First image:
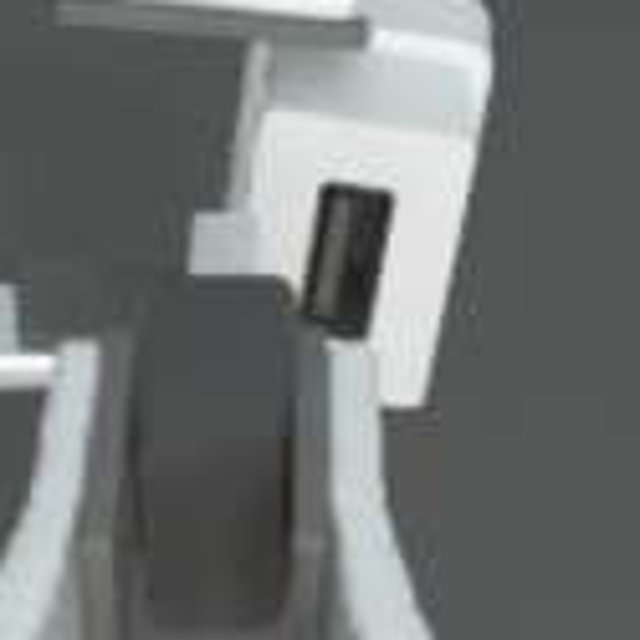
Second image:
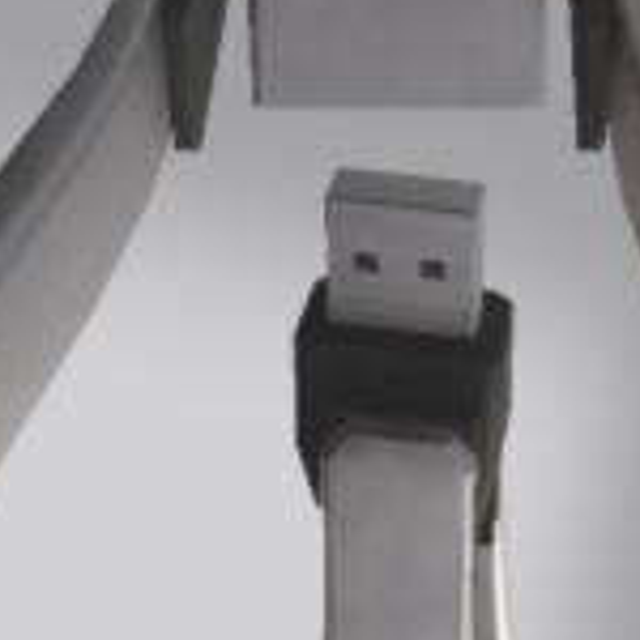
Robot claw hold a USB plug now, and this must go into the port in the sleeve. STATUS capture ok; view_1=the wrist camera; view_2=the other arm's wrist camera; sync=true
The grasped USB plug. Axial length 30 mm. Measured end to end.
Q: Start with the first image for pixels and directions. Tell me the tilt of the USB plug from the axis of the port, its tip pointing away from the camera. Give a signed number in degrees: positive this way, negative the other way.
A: -1

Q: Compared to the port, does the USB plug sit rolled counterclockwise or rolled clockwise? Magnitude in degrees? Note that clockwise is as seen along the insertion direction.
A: Counterclockwise, 9 degrees

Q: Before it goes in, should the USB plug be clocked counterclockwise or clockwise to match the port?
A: clockwise

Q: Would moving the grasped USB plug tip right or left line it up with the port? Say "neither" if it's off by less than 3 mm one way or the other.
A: Right

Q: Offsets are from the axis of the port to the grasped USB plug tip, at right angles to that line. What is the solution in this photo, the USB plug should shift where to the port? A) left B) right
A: B

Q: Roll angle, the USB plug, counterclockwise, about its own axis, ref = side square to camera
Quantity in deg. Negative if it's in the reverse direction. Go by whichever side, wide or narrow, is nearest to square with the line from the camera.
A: 4

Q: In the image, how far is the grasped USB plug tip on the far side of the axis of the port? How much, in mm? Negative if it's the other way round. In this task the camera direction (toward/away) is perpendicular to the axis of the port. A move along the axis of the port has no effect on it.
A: -1.0

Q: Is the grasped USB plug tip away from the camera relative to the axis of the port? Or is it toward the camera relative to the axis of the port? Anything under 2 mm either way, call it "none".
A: none

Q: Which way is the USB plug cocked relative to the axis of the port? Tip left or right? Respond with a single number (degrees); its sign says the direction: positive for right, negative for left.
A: -2

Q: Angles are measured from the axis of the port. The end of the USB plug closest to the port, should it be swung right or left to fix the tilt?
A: It should be swung right.

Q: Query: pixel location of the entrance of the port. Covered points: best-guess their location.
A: (344, 263)

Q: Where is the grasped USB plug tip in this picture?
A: (228, 286)

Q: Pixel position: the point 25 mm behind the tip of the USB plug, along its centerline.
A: (215, 491)

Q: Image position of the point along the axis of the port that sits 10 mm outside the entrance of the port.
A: (341, 332)

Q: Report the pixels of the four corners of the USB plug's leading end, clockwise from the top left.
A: (193, 212), (258, 211), (261, 358), (198, 358)

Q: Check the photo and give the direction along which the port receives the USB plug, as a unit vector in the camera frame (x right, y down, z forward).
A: [0.03, -0.52, 0.85]

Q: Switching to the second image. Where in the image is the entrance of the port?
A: (403, 61)

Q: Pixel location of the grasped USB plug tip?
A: (405, 188)

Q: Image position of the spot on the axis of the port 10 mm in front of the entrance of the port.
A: (405, 169)

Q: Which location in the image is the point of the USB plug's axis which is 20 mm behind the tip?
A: (404, 394)

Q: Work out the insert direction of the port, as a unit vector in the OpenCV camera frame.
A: [0.00, -0.92, -0.38]

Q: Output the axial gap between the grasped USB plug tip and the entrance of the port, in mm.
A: 6.8 mm

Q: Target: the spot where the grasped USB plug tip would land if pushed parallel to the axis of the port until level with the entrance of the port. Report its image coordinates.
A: (404, 112)

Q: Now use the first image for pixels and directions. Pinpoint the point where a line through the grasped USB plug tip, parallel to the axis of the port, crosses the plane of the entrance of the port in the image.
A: (234, 241)
